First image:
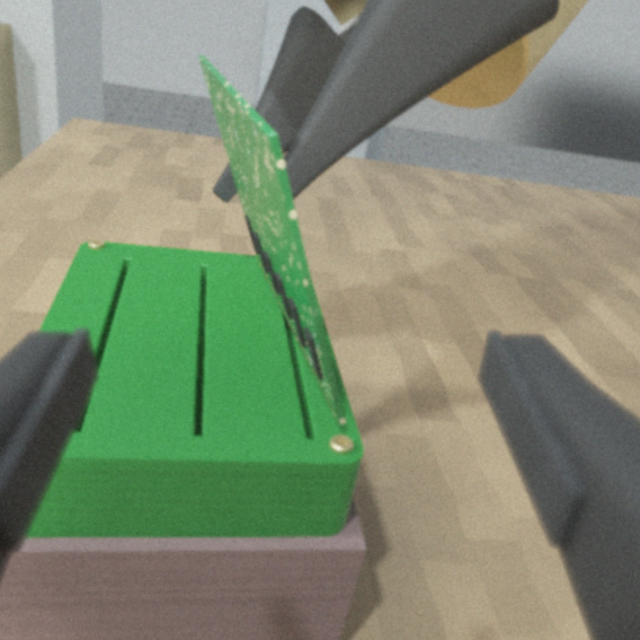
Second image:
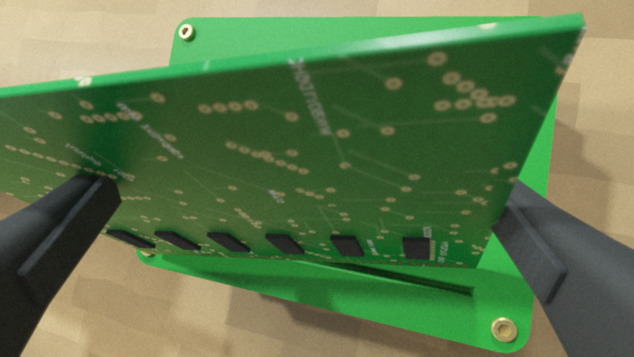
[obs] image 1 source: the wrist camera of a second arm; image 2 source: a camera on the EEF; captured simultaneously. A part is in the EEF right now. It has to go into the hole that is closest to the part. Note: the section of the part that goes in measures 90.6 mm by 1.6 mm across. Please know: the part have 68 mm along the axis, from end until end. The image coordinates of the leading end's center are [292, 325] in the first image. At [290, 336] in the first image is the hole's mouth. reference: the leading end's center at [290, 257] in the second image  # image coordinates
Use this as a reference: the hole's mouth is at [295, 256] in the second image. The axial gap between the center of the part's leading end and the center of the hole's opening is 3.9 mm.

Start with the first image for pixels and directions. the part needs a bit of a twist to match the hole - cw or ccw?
cw
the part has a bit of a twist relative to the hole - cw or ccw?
ccw
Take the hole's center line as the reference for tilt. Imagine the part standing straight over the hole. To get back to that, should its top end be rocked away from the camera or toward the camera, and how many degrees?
Away from the camera, 7 degrees.
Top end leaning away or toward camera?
toward
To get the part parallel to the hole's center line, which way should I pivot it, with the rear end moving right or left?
right
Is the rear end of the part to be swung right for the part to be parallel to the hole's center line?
yes
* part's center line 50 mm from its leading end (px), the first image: [248, 161]
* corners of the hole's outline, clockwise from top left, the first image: [275, 273], [280, 273], [314, 433], [306, 433]
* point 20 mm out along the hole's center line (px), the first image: [300, 275]
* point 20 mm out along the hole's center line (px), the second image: [265, 265]
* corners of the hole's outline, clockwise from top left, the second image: [165, 225], [465, 287], [464, 295], [164, 232]
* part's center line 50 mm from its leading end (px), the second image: [180, 165]
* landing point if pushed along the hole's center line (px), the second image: [295, 256]
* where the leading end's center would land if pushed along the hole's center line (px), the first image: [290, 337]
